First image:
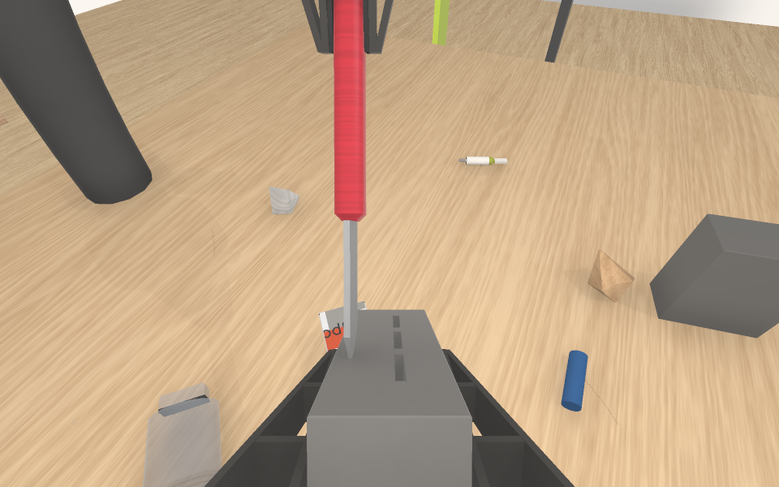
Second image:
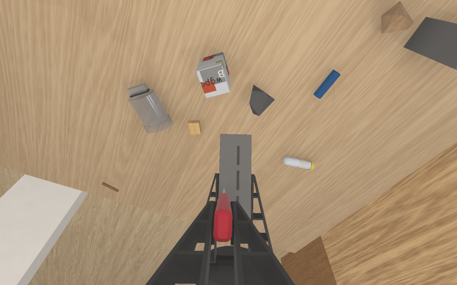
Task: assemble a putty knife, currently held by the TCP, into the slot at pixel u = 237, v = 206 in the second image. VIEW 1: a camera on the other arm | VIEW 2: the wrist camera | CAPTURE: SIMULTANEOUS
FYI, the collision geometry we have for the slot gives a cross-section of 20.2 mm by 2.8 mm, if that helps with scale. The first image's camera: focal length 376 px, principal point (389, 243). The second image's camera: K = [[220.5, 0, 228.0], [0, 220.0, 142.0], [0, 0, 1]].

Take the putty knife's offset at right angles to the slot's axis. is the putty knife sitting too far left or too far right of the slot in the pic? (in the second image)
too far left

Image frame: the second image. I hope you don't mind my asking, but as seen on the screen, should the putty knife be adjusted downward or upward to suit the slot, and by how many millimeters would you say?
Downward, 9.7 mm

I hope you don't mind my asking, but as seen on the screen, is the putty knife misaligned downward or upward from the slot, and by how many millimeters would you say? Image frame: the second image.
Upward, 9.7 mm

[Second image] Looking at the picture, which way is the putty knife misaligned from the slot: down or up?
Up
